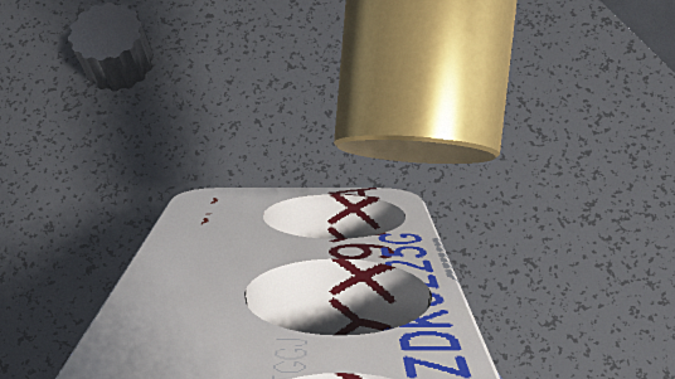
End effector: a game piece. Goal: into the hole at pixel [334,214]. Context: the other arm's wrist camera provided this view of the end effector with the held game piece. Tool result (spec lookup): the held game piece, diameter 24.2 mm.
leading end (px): [415, 152]
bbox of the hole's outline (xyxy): [263, 194, 405, 238]
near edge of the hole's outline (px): [330, 238]
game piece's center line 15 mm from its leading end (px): [425, 46]
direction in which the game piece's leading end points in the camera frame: [-0.08, 0.99, 0.12]
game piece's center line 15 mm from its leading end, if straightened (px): [422, 43]
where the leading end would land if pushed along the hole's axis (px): [409, 253]
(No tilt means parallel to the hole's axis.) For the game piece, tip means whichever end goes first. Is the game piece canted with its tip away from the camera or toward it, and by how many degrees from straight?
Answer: Tip toward the camera, 20°
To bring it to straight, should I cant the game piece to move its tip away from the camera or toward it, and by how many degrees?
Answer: Tip away from the camera, 20°
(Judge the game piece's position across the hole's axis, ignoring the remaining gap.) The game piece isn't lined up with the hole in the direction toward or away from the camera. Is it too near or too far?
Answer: Too near
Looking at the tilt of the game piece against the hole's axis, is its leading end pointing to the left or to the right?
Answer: left
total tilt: 21°
